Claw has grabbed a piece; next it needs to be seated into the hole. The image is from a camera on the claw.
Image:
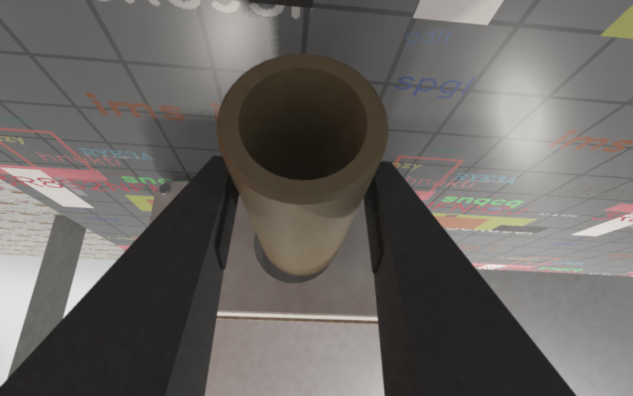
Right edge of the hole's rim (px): [336, 240]

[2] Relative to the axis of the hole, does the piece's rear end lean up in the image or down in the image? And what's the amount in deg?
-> Down, 1°

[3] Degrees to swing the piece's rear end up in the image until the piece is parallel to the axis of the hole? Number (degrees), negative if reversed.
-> 1
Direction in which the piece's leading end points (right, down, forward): [-0.04, 0.34, 0.94]
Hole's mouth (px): [295, 241]
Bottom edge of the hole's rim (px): [294, 283]

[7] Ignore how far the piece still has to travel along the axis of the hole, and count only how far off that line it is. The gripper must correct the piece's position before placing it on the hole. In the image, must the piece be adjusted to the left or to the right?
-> To the left

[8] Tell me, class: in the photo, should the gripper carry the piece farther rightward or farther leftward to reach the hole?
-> It should carry it farther leftward.
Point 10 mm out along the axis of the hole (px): [293, 235]

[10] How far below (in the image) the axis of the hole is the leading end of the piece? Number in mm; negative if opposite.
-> -0.2
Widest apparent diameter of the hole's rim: 83 px
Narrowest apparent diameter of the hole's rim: 80 px
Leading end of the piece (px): [301, 236]
